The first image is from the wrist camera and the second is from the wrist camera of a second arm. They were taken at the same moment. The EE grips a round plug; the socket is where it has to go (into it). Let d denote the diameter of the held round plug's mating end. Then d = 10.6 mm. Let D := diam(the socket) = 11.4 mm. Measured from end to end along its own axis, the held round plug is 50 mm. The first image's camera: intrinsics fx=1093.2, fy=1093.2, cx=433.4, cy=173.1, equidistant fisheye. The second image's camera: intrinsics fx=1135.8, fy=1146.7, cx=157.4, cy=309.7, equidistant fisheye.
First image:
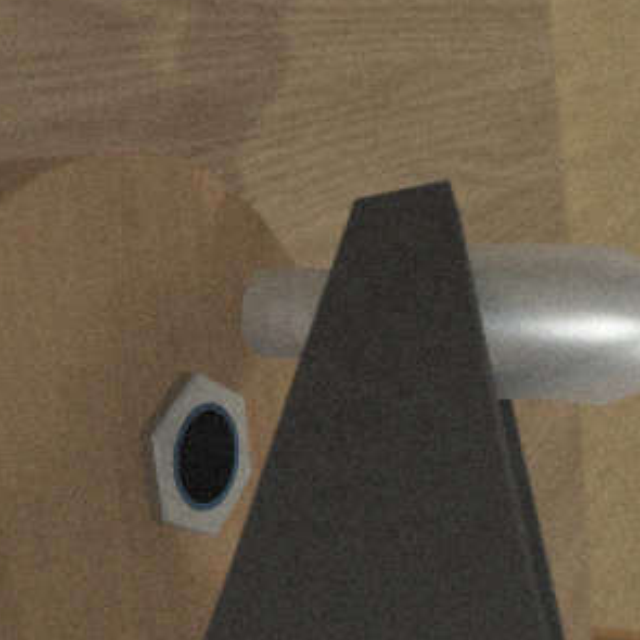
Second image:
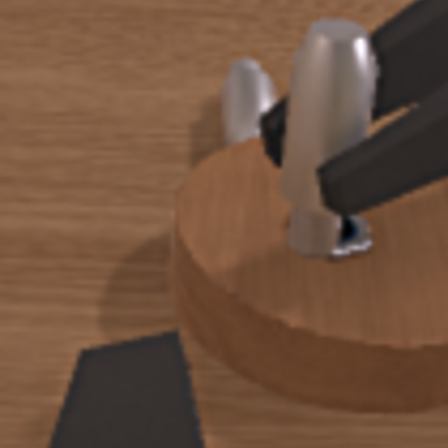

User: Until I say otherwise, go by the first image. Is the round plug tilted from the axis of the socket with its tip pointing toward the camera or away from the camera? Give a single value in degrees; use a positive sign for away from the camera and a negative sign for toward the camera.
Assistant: -2

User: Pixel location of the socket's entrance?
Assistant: (207, 457)

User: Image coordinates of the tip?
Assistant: (254, 311)

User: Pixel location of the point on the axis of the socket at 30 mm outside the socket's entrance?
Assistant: (435, 482)

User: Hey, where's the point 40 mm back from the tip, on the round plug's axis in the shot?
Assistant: (583, 323)

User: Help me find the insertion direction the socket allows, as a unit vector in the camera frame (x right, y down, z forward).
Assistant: [-0.91, 0.04, 0.42]

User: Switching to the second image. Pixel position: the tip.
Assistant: (311, 249)

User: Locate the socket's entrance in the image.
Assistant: (329, 226)

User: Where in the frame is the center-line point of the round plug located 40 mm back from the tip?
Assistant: (333, 75)

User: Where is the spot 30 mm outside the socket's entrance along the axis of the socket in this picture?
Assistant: (350, 109)

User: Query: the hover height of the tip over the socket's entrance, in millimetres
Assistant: 5 mm

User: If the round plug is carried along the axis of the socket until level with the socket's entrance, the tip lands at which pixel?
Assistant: (308, 268)

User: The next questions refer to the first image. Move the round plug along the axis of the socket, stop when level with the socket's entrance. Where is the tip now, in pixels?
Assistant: (220, 310)

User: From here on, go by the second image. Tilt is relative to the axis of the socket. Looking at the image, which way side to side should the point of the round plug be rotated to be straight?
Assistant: Left

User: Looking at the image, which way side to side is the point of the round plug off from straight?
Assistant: Right
